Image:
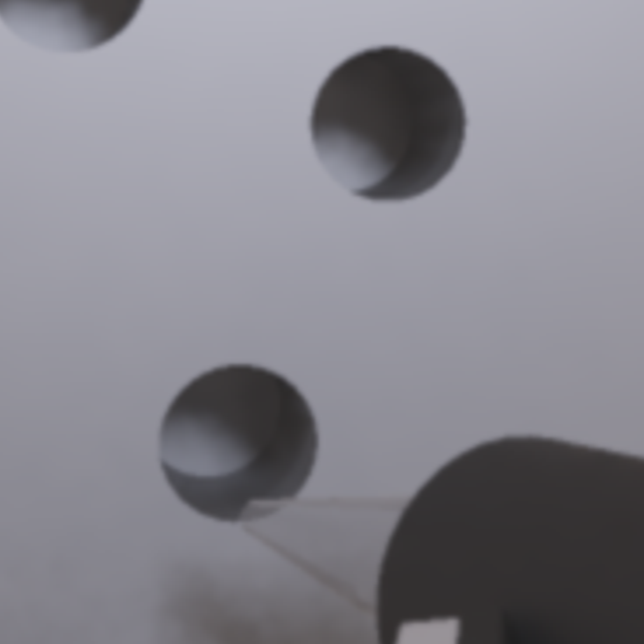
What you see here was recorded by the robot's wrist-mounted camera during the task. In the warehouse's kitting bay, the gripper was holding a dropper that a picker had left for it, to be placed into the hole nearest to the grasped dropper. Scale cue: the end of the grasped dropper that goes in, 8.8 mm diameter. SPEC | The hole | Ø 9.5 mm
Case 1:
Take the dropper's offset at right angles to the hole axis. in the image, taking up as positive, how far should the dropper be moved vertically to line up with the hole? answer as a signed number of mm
+1.0 mm
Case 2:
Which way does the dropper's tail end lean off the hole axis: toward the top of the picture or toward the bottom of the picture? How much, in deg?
1.4° down
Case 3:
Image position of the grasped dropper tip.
(255,517)
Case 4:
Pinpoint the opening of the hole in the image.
(238,443)
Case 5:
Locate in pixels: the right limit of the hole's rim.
(318,441)
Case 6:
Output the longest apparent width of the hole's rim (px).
161
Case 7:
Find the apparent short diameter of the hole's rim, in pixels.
156
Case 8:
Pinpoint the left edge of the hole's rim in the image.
(158,445)
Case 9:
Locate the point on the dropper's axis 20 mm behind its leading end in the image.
(445,572)
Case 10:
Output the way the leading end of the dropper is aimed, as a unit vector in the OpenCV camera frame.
[-0.57, -0.01, 0.82]
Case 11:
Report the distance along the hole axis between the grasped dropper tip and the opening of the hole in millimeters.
Hard to tell when looking along the axis: probably 15 to 36 mm. A look from the side would settle it.
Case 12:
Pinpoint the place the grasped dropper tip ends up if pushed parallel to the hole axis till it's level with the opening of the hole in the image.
(216,460)
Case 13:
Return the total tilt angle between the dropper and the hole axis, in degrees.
21.1
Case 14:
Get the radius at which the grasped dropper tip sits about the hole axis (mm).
1.7
